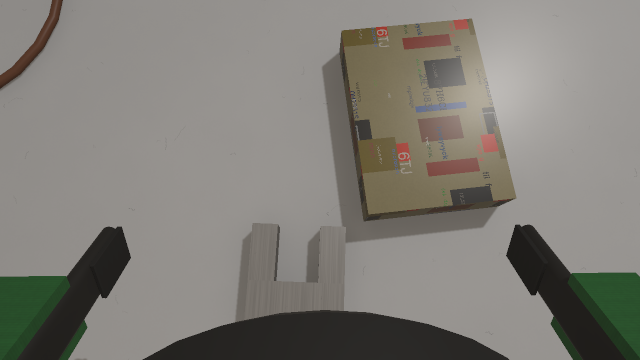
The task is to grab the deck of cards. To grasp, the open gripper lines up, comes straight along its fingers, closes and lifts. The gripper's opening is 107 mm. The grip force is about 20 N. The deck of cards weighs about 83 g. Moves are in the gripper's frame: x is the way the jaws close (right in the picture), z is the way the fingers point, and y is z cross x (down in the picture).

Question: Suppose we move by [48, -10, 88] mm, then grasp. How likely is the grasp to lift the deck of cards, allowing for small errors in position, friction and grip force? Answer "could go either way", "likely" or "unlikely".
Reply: likely

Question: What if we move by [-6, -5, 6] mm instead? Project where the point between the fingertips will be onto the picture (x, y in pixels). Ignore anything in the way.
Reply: [299, 215]

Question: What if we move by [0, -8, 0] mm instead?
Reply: [319, 217]

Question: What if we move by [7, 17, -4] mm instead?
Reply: [344, 293]
